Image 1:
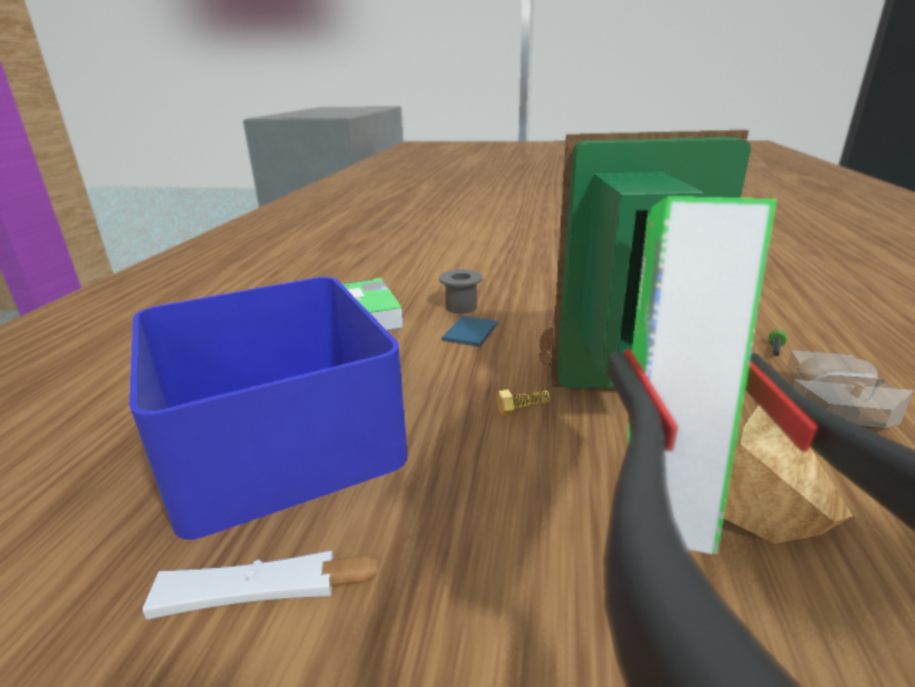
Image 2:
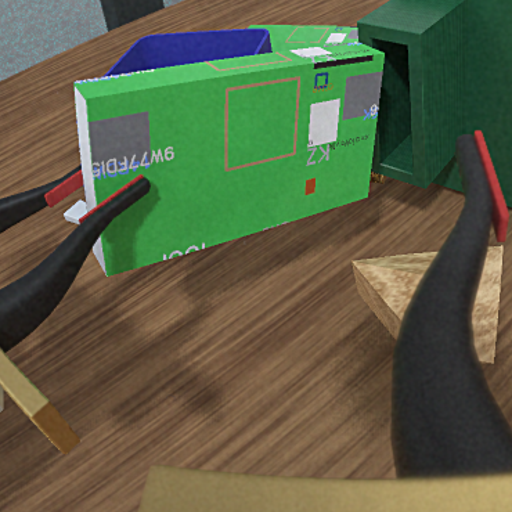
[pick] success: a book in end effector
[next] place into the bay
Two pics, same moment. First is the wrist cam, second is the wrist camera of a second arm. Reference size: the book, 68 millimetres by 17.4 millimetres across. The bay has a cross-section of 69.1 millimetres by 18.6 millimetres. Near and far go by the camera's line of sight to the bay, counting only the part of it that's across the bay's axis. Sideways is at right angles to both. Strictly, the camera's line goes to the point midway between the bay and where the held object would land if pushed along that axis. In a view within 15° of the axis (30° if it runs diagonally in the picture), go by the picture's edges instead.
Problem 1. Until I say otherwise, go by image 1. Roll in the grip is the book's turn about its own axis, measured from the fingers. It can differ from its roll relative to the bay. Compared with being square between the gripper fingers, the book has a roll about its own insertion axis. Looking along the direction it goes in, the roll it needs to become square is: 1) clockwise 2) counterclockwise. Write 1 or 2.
2
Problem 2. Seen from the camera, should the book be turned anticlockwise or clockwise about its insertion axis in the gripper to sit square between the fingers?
Anticlockwise
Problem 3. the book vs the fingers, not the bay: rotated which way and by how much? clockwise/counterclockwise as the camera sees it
clockwise, 2.2°
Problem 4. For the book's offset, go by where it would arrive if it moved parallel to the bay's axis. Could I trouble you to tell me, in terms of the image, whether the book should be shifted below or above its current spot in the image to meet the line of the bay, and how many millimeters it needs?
Below, 5 mm
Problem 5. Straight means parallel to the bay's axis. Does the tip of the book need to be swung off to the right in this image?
No.
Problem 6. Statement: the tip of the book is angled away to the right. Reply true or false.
true
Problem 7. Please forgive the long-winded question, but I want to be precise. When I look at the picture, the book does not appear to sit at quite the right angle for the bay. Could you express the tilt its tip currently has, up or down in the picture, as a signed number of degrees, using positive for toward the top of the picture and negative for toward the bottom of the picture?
-13.3°
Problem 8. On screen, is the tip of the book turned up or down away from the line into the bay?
down
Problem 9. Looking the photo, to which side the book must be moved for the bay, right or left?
Right
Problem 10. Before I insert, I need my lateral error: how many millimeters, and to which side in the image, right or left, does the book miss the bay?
2 mm, left
